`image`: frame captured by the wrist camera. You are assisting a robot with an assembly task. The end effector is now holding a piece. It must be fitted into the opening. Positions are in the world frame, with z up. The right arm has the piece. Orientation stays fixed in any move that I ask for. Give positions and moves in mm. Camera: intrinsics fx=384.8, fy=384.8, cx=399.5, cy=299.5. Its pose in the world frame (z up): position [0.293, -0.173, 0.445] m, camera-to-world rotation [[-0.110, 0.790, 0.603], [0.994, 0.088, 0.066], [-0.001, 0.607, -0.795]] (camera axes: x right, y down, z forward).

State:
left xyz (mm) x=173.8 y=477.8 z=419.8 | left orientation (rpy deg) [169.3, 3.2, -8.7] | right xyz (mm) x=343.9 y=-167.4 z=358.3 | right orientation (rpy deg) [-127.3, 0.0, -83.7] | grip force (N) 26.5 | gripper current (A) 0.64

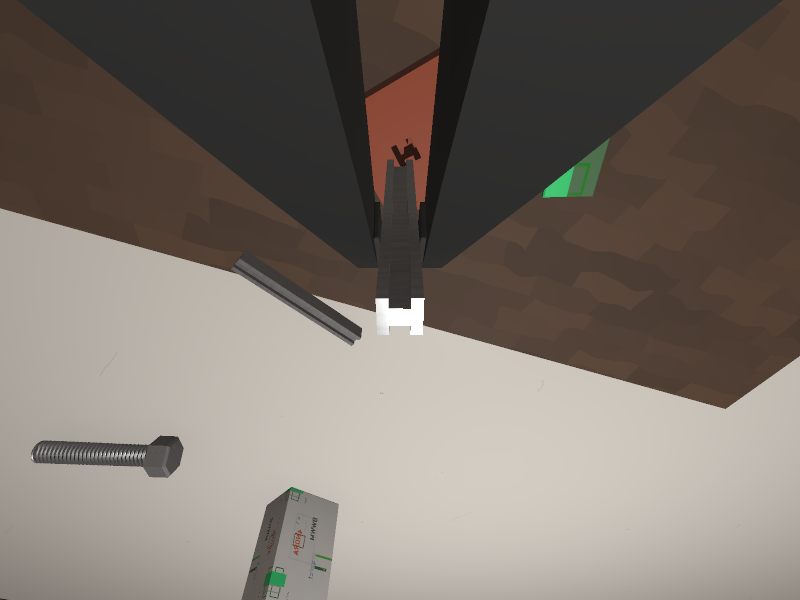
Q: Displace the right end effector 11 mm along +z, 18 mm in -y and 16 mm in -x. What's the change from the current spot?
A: x=-16.0 y=-18.0 z=11.0
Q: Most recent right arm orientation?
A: [-127.3, 0.0, -83.7]
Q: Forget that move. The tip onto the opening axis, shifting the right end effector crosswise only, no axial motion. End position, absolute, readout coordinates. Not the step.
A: x=343.3 y=-165.1 z=358.3
